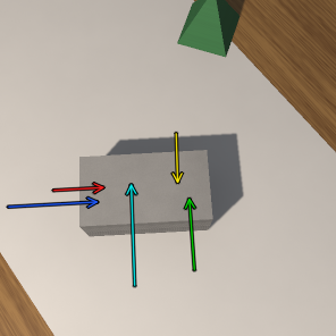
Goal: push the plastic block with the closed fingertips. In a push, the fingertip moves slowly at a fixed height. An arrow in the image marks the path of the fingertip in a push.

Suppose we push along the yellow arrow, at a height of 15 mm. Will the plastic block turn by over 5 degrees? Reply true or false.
true
